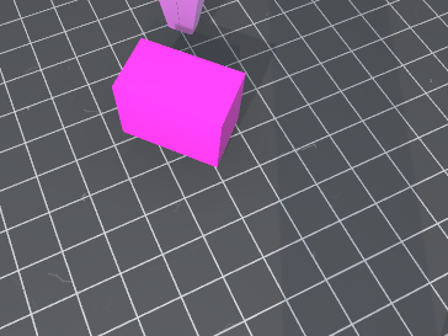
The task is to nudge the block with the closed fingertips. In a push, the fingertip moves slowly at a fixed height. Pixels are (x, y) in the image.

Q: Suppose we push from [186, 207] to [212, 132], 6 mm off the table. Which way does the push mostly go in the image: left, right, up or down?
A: up

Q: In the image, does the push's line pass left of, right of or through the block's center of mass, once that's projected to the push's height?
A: Right of it

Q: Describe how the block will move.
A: It slides, and turns counterclockwise by about 30° (seen from above).
